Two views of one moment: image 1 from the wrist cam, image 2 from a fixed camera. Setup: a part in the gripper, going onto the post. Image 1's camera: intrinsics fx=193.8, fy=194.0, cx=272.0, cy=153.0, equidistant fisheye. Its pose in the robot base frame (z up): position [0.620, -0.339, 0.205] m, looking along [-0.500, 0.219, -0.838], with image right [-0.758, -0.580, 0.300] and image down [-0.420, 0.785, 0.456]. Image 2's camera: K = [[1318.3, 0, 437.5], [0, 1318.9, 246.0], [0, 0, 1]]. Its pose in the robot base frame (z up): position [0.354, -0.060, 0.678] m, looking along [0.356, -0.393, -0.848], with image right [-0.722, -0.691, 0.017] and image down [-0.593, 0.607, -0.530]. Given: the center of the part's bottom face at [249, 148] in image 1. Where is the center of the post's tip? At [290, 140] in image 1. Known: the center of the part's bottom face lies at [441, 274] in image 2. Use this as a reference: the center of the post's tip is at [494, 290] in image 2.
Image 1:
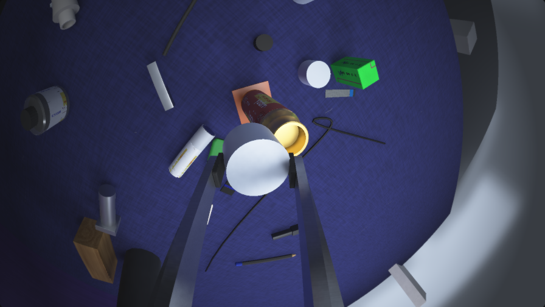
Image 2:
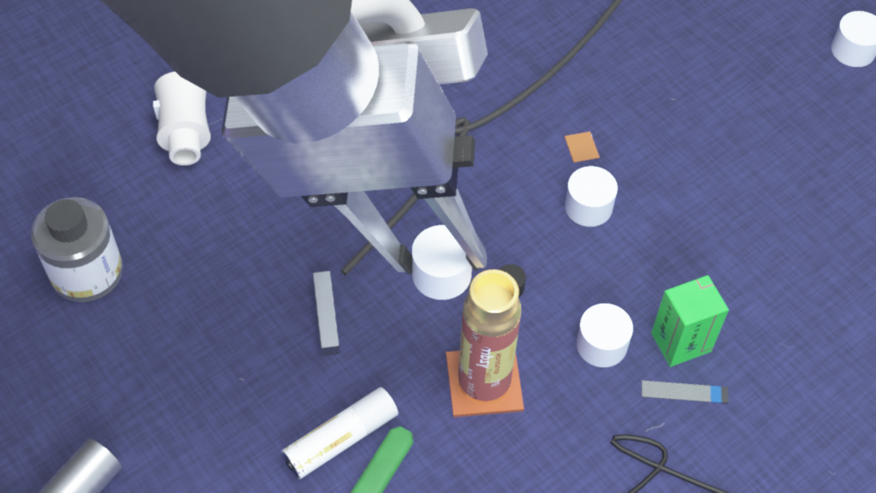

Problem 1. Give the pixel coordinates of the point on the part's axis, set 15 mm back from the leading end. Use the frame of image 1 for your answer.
[255, 162]
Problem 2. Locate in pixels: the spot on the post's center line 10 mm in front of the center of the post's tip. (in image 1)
[297, 148]
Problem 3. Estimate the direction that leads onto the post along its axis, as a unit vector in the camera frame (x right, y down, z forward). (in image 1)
[-0.30, -0.46, 0.84]
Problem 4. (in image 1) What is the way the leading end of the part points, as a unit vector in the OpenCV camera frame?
[-0.30, -0.46, 0.84]
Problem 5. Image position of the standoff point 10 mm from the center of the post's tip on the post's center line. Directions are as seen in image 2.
[495, 280]
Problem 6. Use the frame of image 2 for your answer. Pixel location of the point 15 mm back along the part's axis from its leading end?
[442, 258]
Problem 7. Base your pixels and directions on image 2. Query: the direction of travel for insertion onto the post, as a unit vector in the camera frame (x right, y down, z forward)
[-0.02, 0.53, 0.85]
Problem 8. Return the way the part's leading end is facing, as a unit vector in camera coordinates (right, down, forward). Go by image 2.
[-0.02, 0.53, 0.85]
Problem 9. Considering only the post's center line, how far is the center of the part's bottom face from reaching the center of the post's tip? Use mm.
6.6 mm
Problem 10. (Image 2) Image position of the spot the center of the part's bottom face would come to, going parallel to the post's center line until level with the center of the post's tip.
[441, 280]
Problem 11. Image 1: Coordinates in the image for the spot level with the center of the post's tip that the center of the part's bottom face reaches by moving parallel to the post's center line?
[247, 143]
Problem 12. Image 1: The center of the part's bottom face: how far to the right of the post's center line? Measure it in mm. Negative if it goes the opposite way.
-26.8
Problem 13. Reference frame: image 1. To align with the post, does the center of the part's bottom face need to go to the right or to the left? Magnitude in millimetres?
26.8 mm right
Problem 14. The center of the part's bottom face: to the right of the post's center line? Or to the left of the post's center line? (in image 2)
Left
